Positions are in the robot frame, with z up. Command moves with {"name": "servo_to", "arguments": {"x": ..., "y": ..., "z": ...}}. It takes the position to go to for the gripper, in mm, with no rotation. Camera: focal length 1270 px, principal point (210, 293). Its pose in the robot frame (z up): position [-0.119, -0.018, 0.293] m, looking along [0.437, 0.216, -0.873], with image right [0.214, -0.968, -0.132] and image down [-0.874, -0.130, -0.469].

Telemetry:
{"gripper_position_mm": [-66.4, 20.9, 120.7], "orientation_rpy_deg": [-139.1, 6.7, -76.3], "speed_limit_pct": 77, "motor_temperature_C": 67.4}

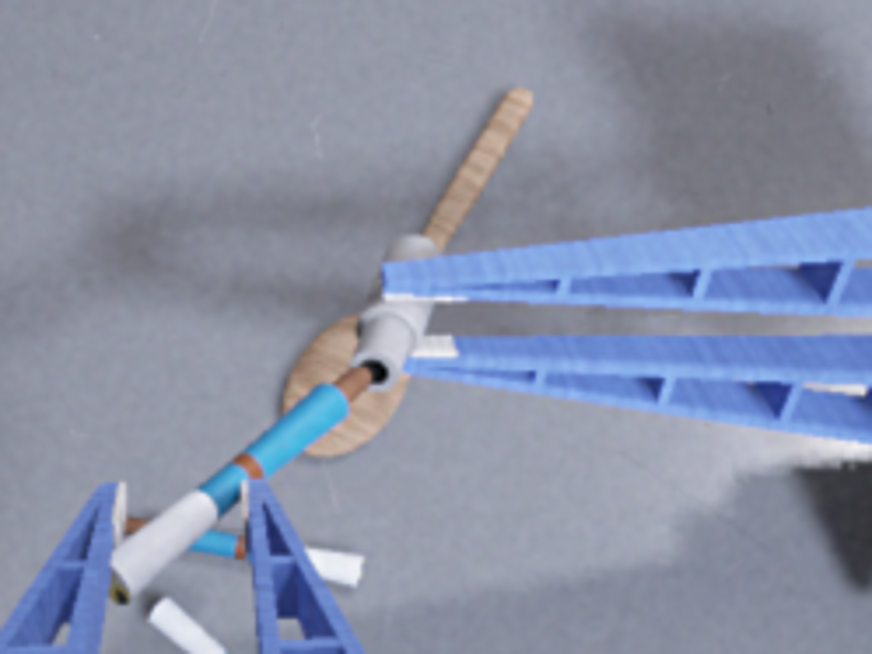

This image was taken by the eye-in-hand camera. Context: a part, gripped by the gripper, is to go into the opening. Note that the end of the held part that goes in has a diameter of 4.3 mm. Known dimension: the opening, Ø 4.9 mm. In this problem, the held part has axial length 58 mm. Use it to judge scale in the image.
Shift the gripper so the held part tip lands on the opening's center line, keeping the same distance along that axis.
{"name": "servo_to", "arguments": {"x": -66.6, "y": 19.7, "z": 120.5}}
